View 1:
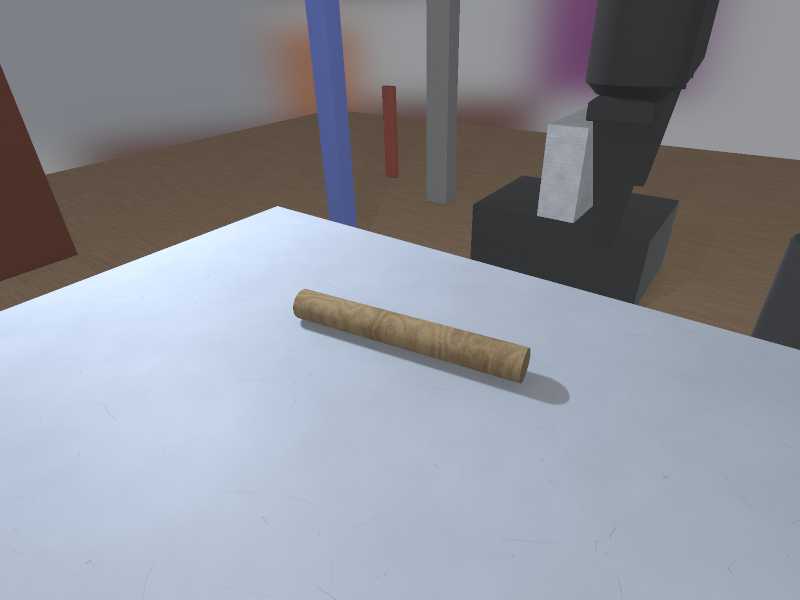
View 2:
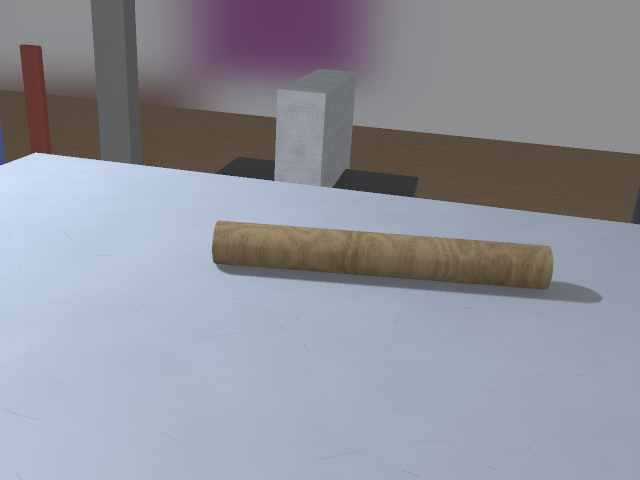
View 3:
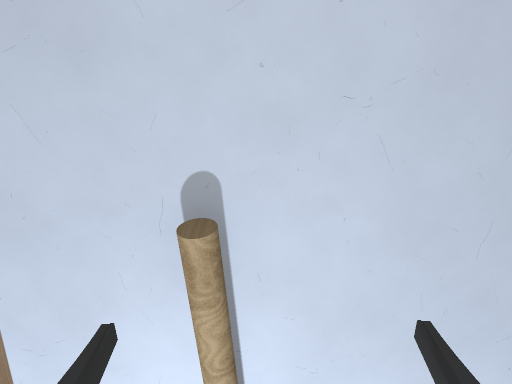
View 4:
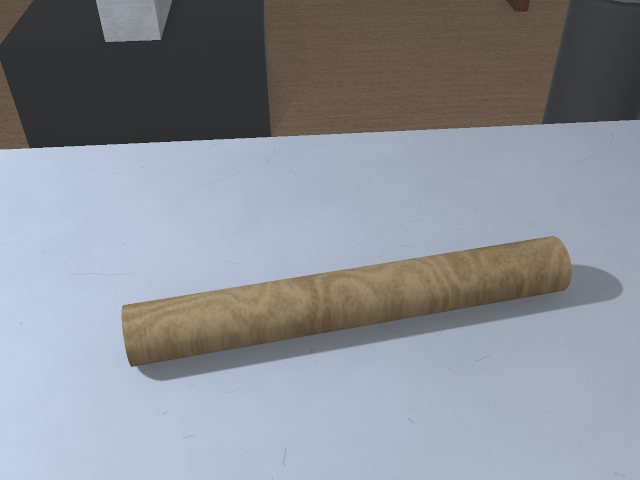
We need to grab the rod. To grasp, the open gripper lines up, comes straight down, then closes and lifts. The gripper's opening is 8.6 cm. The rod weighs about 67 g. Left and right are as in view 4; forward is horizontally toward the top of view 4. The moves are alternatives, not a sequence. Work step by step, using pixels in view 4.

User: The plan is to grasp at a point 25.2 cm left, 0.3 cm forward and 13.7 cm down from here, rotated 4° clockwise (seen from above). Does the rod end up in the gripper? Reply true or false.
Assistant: Open fingertips: [136, 249] and [113, 389]
Their height above the table: 1.4 cm
Way in: clear.
The fingers overlap it by 1.2 cm from their tips.
They only catch its edge, so the first finger pushes it aside.
Answer: false

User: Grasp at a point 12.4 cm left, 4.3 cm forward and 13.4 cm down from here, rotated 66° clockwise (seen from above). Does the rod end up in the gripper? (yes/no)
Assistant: Open fingertips: [333, 281] and [470, 216]
Their height above the table: 1.7 cm
Way in: a finger hits the rod at [331, 274].
Answer: no

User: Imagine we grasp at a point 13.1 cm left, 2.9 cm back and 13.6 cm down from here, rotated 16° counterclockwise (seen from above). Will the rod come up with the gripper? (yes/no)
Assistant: Open fingertips: [355, 298] and [468, 449]
Their height above the table: 1.5 cm
Way in: a finger hits the rod at [359, 276].
Answer: no

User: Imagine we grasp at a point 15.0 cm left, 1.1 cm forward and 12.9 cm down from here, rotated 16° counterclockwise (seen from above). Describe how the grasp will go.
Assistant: Open fingertips: [314, 231] and [406, 351]
Their height above the table: 2.2 cm
Way in: clear.
The fingers overlap it by 0.5 cm from their tips.
They meet a corner or a slope.
That's too steep for friction to hold.
Answer: It slips out of the fingers as they lift.

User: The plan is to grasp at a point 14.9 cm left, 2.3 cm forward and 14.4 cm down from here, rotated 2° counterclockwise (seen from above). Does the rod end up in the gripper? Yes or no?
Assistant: Open fingertips: [335, 235] and [382, 359]
Their height above the table: 0.7 cm
Way in: clear.
The fingers overlap it by 2.0 cm from their tips.
Width at the pads: 2.6 cm
Once gripped, the pads press on it head-on.
Weight: about 67 g
Center of mass: [353, 297], 0.4 cm horizontally from the middle of where it's gripped
The pads can hold that.
Answer: Yes

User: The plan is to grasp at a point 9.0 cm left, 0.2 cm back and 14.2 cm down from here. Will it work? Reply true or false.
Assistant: Open fingertips: [460, 263] and [533, 406]
Their height above the table: 0.9 cm
Way in: clear.
The fingers overlap it by 1.8 cm from their tips.
Width at the pads: 2.6 cm
Once gripped, the pads press on it head-on.
Weight: about 67 g
Center of mass: [353, 297], 5.7 cm horizontally from the middle of where it's gripped
The pads can hold that.
Answer: true
